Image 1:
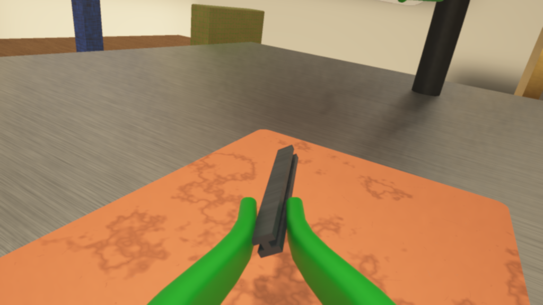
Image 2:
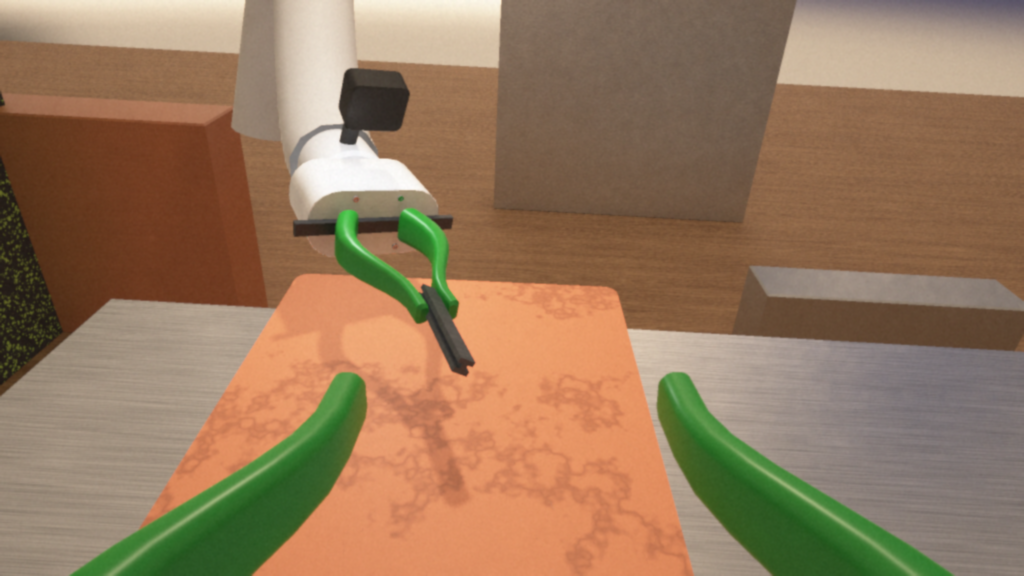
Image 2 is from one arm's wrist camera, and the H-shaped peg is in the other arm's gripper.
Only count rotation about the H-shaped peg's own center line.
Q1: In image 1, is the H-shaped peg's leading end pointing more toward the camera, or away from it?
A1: away

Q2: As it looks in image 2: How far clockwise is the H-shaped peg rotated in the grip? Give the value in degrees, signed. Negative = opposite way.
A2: 25.7
